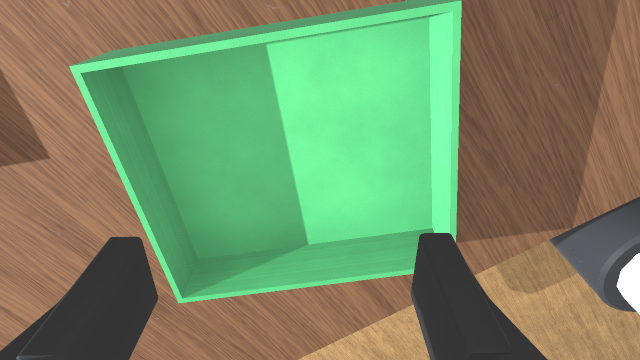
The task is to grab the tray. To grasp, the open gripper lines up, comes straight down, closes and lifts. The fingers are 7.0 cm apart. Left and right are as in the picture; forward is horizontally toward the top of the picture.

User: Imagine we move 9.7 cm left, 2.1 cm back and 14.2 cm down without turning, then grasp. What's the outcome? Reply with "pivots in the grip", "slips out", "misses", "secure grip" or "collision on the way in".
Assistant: secure grip
